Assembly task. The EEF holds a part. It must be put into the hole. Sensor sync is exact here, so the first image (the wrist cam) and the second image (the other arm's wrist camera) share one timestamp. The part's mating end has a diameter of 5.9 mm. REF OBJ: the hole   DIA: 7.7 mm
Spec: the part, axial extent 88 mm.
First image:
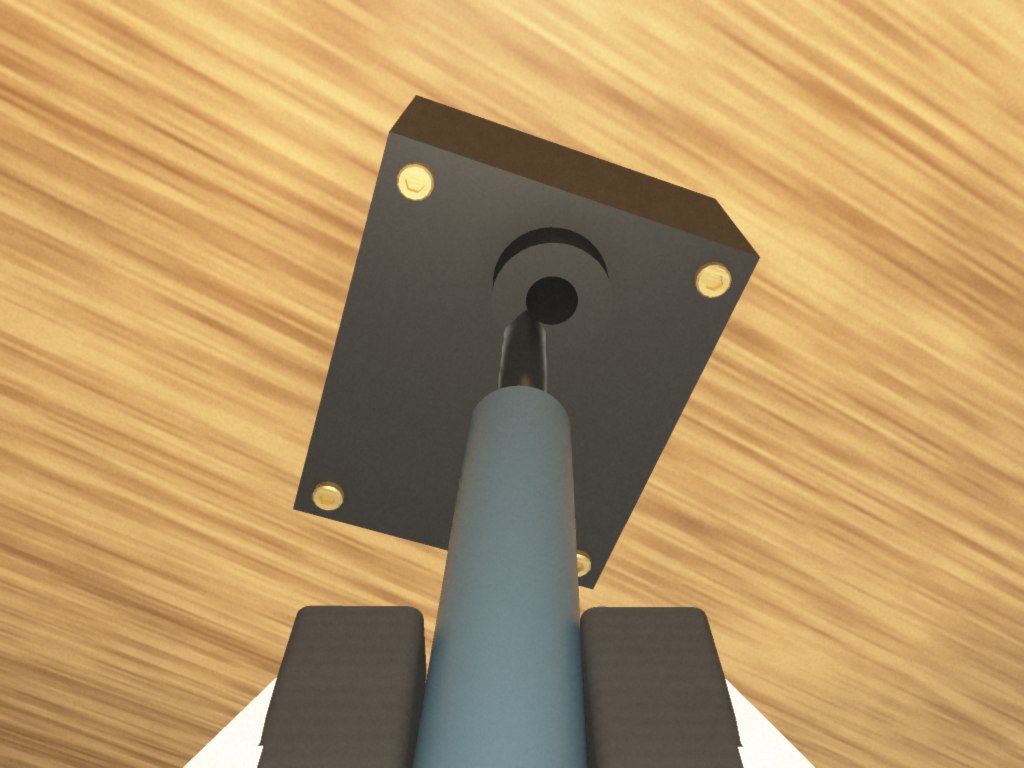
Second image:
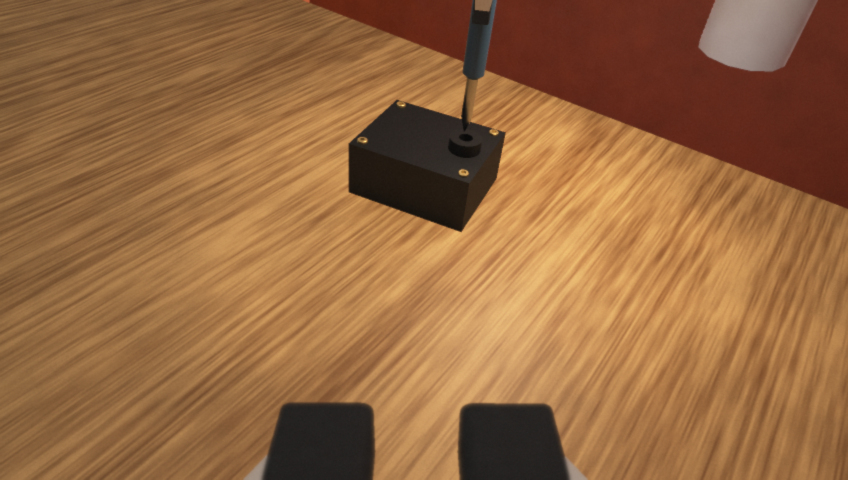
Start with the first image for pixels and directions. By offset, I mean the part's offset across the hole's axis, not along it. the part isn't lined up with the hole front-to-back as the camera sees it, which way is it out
back, away from the camera
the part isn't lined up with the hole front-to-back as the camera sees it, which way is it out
back, away from the camera
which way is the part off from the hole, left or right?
left
